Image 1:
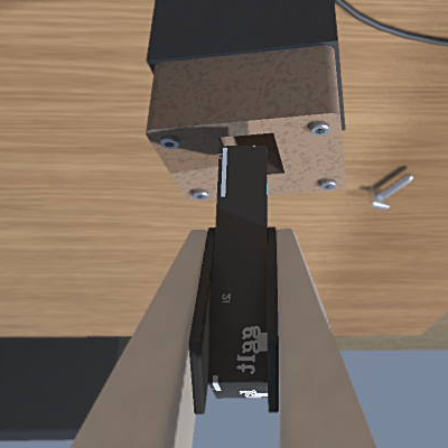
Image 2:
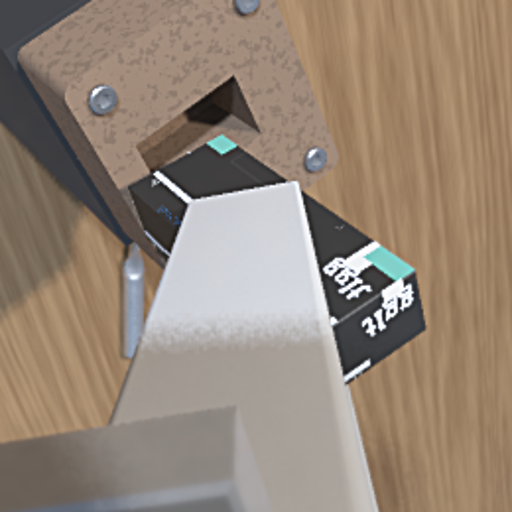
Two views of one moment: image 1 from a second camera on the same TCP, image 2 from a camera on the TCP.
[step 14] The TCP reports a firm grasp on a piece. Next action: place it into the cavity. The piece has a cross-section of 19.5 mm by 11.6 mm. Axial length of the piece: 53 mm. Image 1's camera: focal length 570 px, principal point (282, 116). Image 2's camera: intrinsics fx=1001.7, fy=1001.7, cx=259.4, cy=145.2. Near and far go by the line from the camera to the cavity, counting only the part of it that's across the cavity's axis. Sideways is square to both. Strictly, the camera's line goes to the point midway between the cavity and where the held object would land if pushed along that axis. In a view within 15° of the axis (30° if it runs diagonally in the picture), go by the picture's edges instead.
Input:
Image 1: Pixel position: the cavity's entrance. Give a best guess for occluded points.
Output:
(253, 156)
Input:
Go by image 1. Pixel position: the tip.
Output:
(244, 164)
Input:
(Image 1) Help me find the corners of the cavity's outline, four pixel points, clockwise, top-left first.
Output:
(218, 137), (273, 132), (285, 173), (235, 177)
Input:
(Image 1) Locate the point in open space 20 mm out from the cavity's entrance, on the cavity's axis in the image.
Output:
(252, 223)
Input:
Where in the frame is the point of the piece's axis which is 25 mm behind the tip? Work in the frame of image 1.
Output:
(242, 258)
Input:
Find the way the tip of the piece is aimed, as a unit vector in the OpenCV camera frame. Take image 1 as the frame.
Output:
[-0.02, -0.83, 0.56]
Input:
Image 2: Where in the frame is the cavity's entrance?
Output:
(200, 139)
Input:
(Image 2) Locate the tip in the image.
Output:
(183, 185)
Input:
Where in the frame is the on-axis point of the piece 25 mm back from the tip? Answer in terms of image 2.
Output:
(258, 247)
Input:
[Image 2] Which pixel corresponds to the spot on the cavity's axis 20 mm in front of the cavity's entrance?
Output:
(258, 181)
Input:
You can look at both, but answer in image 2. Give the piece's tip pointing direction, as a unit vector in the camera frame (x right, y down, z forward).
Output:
[-0.53, -0.36, 0.76]
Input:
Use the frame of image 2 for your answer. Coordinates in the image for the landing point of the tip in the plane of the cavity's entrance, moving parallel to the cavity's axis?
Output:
(164, 169)
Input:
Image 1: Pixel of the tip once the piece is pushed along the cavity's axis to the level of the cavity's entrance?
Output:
(245, 140)
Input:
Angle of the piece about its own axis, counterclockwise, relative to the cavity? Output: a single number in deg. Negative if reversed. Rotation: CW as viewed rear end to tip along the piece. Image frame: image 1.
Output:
-9
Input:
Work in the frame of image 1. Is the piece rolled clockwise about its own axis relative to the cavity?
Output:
Yes
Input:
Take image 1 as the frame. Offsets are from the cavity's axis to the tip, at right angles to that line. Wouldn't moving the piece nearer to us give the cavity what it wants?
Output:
No
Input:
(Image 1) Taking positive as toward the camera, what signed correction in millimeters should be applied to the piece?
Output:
-8.5 mm
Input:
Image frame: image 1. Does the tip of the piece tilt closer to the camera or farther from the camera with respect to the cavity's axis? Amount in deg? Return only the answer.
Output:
0°
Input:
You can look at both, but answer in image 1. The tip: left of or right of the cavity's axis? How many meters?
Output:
0.0023 m left
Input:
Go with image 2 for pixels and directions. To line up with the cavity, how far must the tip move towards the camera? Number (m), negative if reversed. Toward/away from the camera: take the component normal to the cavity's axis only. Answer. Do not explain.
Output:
-0.0024
